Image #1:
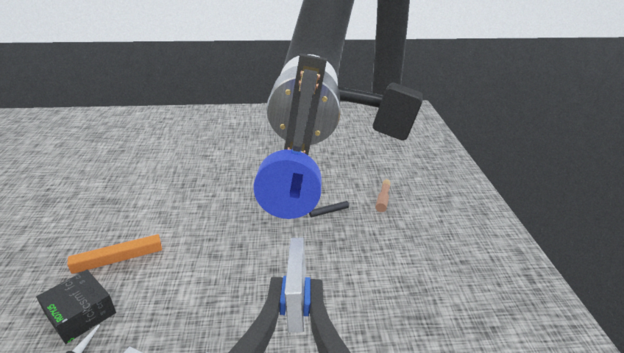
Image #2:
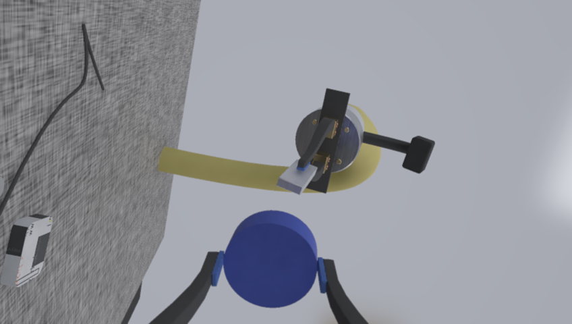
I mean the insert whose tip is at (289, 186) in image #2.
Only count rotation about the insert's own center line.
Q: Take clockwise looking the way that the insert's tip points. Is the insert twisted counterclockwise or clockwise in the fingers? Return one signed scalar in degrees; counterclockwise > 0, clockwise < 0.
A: 7
